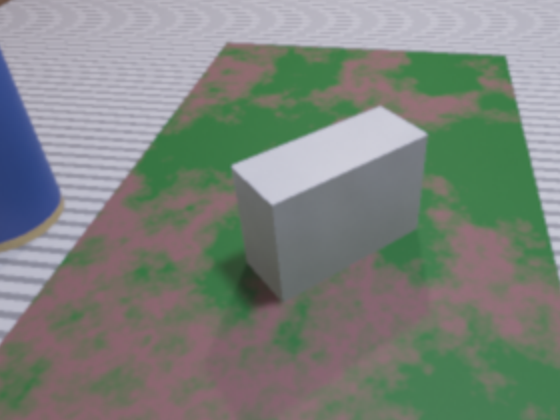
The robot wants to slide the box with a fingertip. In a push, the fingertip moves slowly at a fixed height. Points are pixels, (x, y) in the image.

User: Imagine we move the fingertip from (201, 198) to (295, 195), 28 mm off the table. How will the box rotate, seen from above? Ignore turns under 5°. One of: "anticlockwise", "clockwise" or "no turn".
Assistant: anticlockwise
